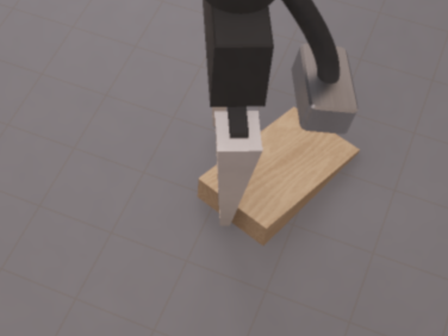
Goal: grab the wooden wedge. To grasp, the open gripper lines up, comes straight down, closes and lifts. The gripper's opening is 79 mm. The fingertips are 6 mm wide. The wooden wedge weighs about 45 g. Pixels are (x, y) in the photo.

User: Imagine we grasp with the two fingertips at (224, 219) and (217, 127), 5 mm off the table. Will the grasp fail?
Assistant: Yes
